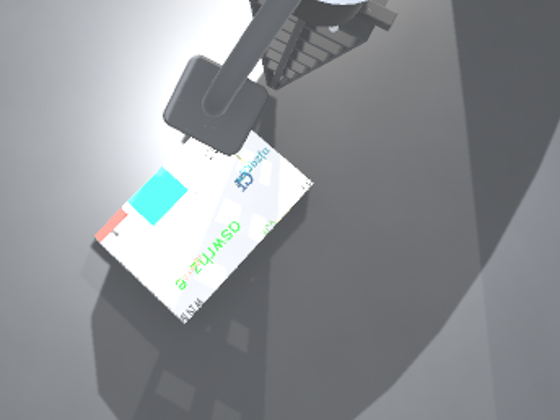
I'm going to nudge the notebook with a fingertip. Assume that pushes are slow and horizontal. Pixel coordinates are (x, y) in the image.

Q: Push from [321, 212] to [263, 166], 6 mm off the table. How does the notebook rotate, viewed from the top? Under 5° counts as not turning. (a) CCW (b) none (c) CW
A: a
